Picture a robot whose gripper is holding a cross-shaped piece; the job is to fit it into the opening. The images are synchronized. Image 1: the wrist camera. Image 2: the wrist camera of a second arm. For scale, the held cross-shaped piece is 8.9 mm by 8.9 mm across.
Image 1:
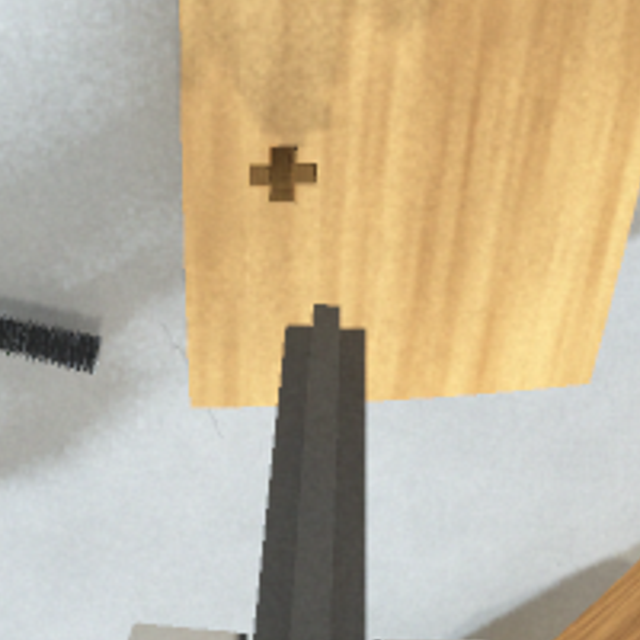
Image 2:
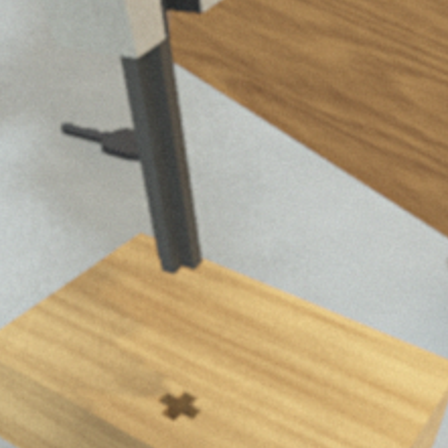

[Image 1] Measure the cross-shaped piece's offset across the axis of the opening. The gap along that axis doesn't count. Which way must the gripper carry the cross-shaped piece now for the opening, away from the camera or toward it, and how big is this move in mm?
Away from the camera, 3 mm.
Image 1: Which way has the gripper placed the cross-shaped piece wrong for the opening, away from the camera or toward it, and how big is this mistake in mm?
Toward the camera, 3 mm.
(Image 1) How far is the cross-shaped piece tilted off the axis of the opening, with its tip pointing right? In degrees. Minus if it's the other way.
7
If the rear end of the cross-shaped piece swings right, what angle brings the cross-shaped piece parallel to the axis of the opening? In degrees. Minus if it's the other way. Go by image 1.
7
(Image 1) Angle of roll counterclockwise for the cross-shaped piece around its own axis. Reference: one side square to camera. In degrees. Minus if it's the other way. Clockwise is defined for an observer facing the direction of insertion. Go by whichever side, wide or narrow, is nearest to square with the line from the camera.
0
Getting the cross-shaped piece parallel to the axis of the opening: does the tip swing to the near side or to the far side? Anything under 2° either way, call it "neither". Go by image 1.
Near side
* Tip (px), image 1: [325, 337]
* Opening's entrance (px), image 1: [283, 175]
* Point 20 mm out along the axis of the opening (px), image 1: [296, 265]
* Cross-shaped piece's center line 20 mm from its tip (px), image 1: [319, 454]
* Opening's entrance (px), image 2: [179, 405]
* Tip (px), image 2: [180, 260]
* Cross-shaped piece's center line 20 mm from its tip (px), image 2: [166, 175]
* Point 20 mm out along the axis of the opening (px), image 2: [184, 336]
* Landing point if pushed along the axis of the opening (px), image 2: [171, 394]
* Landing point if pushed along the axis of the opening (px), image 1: [295, 154]
